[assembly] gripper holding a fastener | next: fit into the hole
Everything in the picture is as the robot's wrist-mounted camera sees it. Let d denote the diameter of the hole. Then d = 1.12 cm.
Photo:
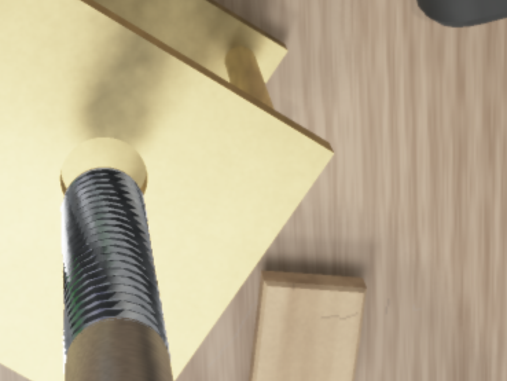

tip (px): (103, 204)
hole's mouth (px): (103, 178)
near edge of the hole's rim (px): (104, 137)
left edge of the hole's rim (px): (59, 178)
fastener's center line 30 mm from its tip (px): (115, 338)
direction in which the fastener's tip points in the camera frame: [-0.06, -0.19, 0.98]
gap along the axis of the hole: 10 mm
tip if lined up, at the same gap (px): (103, 215)
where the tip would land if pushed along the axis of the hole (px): (103, 167)
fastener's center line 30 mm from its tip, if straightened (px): (102, 342)
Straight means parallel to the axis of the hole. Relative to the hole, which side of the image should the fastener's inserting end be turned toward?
Right
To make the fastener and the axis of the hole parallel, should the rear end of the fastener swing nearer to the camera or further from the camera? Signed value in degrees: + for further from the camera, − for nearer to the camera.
1
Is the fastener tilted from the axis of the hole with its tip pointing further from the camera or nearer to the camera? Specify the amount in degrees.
further, 1°
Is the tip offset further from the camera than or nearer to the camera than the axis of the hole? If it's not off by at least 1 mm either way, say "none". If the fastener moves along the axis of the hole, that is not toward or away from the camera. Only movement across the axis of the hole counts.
nearer
